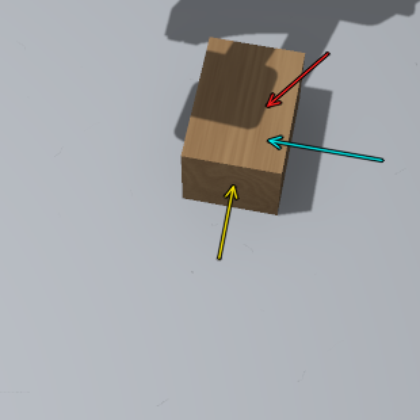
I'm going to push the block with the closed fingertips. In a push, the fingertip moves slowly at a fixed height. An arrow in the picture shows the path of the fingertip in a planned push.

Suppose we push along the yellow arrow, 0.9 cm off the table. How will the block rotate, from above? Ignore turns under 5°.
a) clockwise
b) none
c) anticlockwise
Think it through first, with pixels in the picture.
The push goes from (219, 258) to (233, 186).
In the picture, it goes mostly up.
The center of mass is at (243, 126). Projected to the push's height, it's at (242, 138).
The push's line passes through the center of mass.
Pushing up, through the center of mass, slides it with almost no turn.
Answer: b
